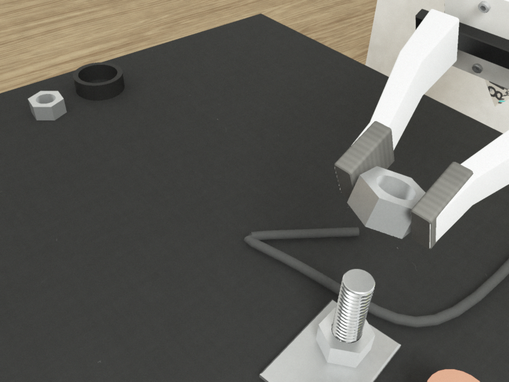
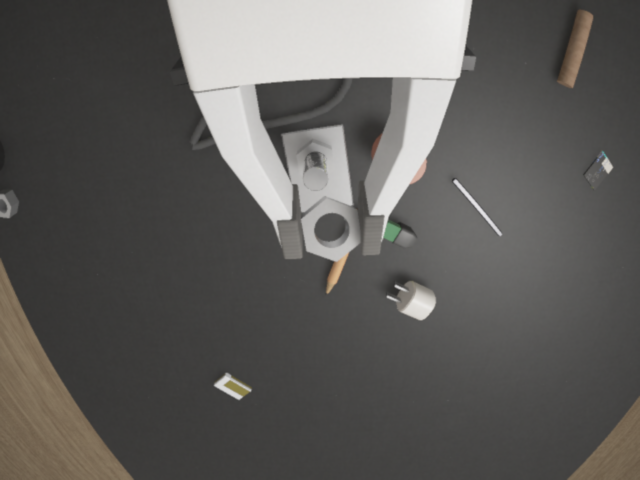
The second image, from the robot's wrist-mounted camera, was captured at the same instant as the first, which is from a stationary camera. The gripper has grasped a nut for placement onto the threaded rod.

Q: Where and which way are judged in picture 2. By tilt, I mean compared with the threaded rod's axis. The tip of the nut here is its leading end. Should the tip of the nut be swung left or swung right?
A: It should be swung right.

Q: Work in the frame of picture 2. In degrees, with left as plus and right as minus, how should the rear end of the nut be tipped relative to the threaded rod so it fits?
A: +3.9°

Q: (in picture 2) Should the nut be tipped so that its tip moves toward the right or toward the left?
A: Its tip should move toward the right.

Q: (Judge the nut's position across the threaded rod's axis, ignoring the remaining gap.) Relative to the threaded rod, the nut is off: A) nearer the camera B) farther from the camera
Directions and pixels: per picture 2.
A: B

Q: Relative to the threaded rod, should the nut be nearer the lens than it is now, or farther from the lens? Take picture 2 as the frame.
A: Nearer

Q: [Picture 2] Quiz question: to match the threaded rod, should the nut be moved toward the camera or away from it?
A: Toward it

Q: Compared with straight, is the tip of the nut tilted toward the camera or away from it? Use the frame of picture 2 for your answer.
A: The tip is tilted 15.7° away from the camera.

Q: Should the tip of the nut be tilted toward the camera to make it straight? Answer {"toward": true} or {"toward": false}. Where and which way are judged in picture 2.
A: {"toward": true}

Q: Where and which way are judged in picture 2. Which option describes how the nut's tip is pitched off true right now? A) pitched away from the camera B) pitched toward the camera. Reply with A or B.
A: A

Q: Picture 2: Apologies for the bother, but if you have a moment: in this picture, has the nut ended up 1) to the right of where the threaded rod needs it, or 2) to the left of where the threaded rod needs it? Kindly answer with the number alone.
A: 1

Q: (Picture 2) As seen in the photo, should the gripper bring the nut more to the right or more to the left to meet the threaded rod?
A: It should bring it more to the left.

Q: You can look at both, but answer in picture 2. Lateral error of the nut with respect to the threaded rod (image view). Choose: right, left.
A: Right
